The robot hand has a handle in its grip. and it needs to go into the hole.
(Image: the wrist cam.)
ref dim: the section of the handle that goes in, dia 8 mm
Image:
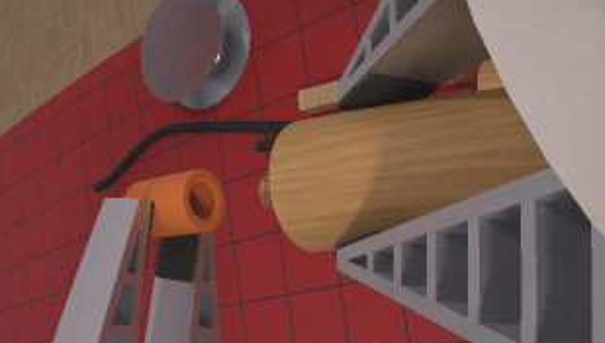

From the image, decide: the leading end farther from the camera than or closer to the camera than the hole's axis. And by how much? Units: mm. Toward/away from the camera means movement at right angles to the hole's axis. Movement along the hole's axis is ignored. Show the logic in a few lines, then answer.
Leading end at [268, 191], hole at [205, 200]
Gap along the axis ≈ 19.1 mm
Pushed straight in, it lands at [209, 201]
Its miss has a component of 3.8 px farther from the camera
Scale that way ≈ 2.72 px/mm
Offset = 3.8 / 2.72 = 1.4 mm
Answer: 1.4 mm farther

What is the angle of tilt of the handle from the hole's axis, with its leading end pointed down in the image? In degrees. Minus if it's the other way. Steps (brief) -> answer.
Leading end at [268, 191]
50 mm back along its center line: [471, 166]
If it were straight, that would be at [471, 166]
The difference has a component of 0.5 px down in the image
At about 5.14 px/mm, that's 0.5 / 5.14 = 0.1 mm
Its back end leans asin(0.1 / 50) = 0° that way
Answer: 0

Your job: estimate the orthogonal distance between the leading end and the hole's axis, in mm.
1.4
